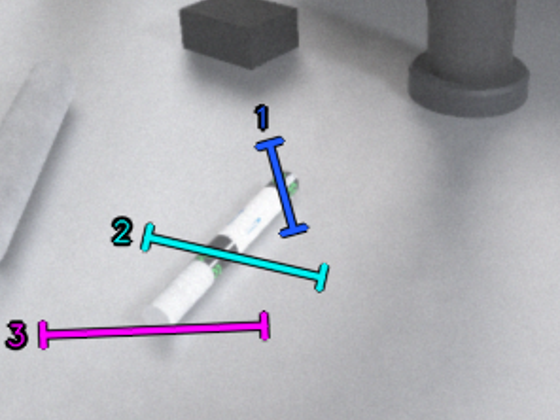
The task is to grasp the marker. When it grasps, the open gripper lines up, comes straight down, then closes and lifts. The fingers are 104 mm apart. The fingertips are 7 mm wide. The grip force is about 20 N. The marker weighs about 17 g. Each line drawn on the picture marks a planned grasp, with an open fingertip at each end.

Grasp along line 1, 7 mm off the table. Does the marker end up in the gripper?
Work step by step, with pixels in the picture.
Open fingertips: (269, 143) and (293, 230)
Way in: clear.
The fingers overlap it by 9 mm from their tips.
They meet a corner or a slope.
That's too steep for friction to hold.
Answer: No
